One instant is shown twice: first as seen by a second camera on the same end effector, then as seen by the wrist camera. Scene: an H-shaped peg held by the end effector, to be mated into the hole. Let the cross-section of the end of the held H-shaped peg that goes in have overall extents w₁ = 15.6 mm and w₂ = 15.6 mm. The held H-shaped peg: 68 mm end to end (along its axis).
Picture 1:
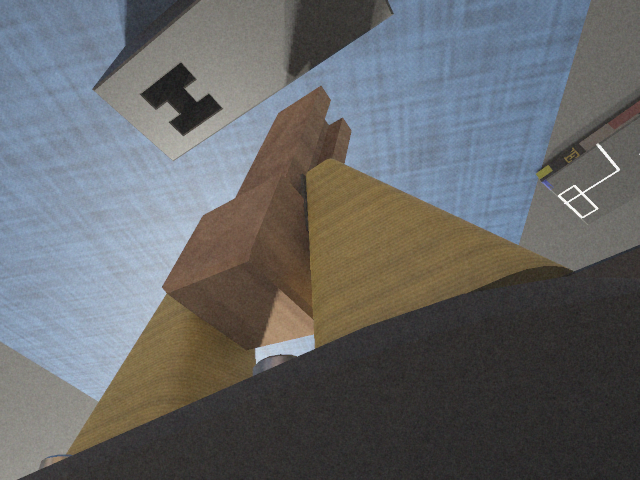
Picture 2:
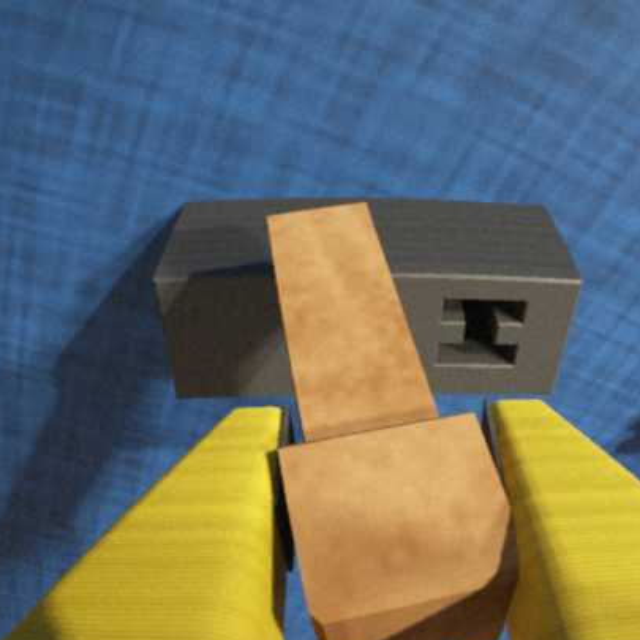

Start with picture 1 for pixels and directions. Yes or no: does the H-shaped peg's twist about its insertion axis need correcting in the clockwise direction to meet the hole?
Yes
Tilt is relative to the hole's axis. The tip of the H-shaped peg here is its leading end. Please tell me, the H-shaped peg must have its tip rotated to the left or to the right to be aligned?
To the left.
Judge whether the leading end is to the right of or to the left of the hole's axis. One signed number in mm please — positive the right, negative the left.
38.7
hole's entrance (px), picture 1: (182, 101)
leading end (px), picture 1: (315, 120)
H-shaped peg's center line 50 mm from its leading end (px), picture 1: (272, 240)
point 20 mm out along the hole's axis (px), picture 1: (167, 138)
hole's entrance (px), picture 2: (480, 334)
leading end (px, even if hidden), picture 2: (318, 245)
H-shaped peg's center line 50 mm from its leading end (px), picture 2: (383, 500)
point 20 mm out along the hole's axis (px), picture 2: (496, 401)
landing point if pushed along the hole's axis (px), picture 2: (320, 225)
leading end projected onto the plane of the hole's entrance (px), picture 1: (314, 108)
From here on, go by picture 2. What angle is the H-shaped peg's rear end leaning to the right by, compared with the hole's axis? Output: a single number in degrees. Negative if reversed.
9
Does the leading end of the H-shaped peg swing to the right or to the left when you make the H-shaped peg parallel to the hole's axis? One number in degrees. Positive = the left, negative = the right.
-9
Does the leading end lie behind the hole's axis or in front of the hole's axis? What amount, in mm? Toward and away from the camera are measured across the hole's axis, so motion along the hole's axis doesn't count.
in front, 28.8 mm
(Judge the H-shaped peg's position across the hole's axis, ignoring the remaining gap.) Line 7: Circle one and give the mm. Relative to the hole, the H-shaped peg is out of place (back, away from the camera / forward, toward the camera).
Forward, toward the camera, 28.8 mm
